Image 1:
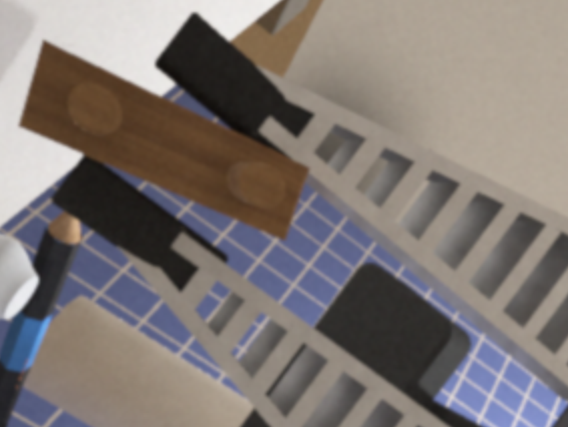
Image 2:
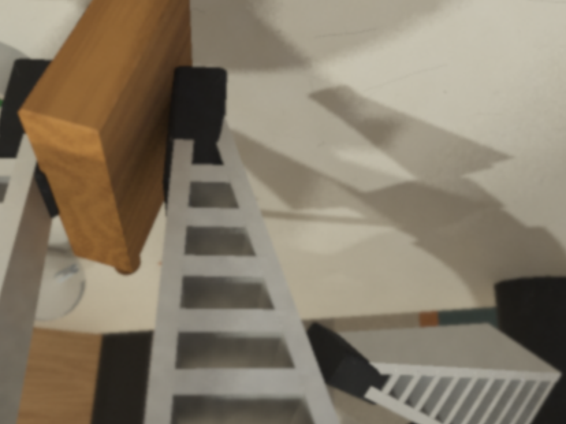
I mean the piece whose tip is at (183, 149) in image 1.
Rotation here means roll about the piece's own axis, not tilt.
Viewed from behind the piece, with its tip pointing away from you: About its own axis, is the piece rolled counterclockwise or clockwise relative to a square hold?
Clockwise

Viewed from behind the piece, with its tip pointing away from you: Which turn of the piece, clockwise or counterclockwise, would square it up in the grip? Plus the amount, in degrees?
Counterclockwise, 16°

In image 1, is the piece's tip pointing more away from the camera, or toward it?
Toward

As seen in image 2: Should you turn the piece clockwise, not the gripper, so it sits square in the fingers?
No
